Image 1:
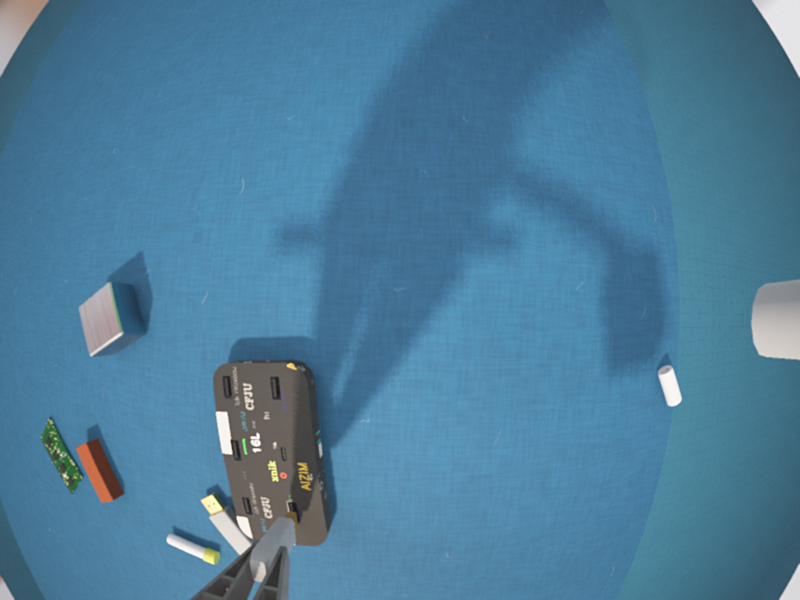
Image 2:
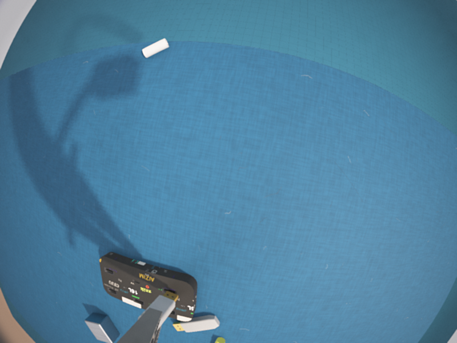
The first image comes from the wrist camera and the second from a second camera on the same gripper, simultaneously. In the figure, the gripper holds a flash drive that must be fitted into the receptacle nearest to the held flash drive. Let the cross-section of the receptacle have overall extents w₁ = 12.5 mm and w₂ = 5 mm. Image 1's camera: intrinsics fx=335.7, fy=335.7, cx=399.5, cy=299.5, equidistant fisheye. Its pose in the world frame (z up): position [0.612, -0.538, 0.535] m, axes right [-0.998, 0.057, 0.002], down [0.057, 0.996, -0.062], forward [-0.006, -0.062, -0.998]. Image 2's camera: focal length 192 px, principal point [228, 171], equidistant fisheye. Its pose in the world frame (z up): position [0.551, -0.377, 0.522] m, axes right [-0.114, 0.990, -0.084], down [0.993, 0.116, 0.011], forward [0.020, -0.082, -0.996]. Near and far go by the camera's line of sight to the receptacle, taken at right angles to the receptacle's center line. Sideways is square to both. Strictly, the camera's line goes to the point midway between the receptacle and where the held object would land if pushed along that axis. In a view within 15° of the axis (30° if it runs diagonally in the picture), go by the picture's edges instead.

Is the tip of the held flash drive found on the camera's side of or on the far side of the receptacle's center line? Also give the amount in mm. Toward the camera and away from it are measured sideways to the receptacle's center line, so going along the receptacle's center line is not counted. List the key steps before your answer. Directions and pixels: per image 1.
Image 1: leading end at [293, 520], receptacle at [293, 511]
Image 2: leading end at [172, 294], receptacle at [168, 291]
Let g be the gap along the axis, d the offset away from image 1's camera, and s the offset to the right in image 1
s ≈ 2.5 mm
In image 1 it looks 5.0 mm out along the axis: 0.6 g + 0.8 d - 0.01 s = 5.0
In image 2 it looks 4.7 mm across the axis (right is positive): 0.99 d + 0.12 s = 4.7
Solving: g = 2.4 mm, d = 4.4 mm
Final answer: 4.4 mm to the far side

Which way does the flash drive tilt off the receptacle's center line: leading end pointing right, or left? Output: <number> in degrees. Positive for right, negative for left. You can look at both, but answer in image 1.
3

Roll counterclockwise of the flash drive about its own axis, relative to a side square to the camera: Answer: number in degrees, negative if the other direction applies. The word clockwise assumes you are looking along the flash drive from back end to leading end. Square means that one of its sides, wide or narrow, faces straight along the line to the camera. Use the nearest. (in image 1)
30

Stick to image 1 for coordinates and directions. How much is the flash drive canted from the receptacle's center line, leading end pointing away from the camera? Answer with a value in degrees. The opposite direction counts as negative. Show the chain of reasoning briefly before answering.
If it were straight, the flash drive would be seen about 39° from end-on
It's seen about 33° from end-on
Its back end leans 39 - 33 = 6° towards the camera, so its leading end points away from the camera
Final answer: 6
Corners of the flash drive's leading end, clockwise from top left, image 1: [288, 511], [296, 512], [297, 529], [290, 528]
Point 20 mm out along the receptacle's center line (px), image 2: [160, 303]
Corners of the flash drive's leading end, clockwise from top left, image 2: [167, 290], [178, 295], [178, 298], [166, 293]
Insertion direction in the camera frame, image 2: [0.08, -0.01, 1.00]
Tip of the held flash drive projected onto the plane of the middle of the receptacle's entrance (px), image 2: [173, 293]
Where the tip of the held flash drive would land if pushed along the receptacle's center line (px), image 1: [294, 518]

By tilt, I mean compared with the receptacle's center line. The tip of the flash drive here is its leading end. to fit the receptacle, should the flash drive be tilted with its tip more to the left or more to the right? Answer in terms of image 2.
left
